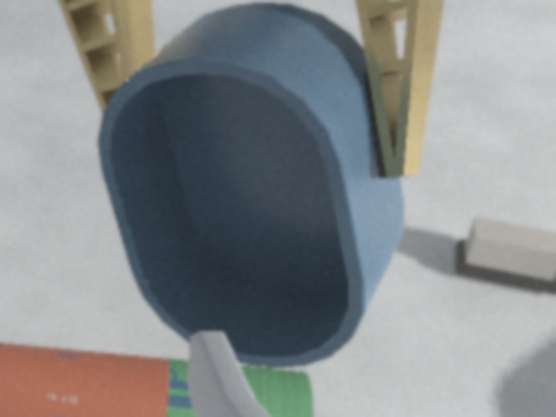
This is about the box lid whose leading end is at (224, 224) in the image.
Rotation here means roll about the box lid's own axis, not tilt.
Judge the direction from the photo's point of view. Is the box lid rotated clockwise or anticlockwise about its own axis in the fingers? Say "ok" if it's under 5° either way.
clockwise
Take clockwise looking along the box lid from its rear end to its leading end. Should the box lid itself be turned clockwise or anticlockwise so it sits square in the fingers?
clockwise
